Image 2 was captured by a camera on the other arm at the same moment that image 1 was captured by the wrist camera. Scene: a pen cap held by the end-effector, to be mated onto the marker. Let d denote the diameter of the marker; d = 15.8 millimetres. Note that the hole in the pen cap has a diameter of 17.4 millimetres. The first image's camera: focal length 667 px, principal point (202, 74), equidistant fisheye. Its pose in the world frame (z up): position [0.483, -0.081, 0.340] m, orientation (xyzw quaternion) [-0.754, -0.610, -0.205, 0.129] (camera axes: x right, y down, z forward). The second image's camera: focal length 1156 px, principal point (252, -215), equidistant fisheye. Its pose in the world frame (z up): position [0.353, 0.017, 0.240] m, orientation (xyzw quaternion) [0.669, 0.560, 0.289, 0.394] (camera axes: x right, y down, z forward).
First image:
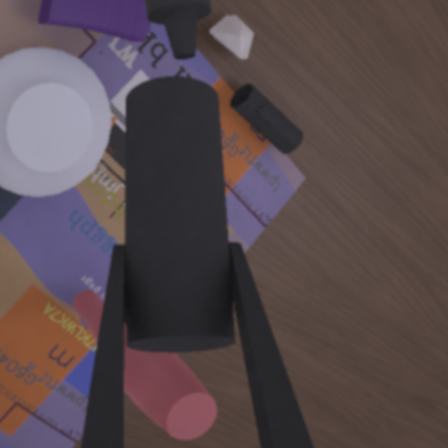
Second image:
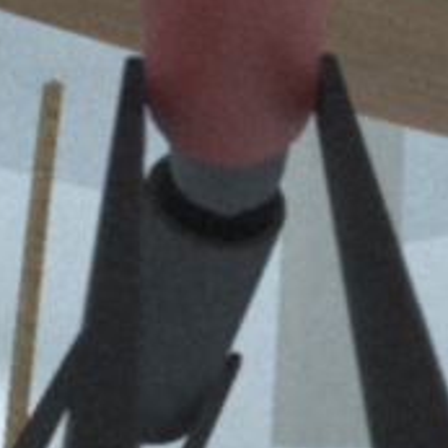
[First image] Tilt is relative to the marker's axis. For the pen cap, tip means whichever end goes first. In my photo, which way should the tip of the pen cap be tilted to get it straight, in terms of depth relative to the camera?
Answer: Toward the camera
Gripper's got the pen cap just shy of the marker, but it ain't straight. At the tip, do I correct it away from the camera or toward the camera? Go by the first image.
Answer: Toward
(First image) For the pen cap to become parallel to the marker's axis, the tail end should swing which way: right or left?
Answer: right
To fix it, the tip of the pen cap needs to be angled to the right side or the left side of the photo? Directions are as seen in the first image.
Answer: It needs to be angled to the left side.
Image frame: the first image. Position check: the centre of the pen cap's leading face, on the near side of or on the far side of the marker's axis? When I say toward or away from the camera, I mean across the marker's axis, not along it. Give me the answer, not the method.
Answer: far side
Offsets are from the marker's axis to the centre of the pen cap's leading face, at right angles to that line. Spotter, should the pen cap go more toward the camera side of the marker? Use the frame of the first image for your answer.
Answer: Yes
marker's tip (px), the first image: (184, 56)
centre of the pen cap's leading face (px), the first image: (172, 100)
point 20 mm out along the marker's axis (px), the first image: (196, 148)
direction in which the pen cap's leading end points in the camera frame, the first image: [-0.05, -0.85, 0.53]
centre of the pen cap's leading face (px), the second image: (216, 195)
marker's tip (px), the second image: (226, 201)
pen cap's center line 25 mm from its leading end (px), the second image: (179, 301)
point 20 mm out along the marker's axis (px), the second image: (224, 267)
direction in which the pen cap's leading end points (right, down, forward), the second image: [0.25, -0.87, -0.42]
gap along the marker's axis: 8.2 mm
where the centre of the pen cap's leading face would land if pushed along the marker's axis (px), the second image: (217, 165)
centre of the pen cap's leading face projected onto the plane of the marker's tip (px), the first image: (167, 63)
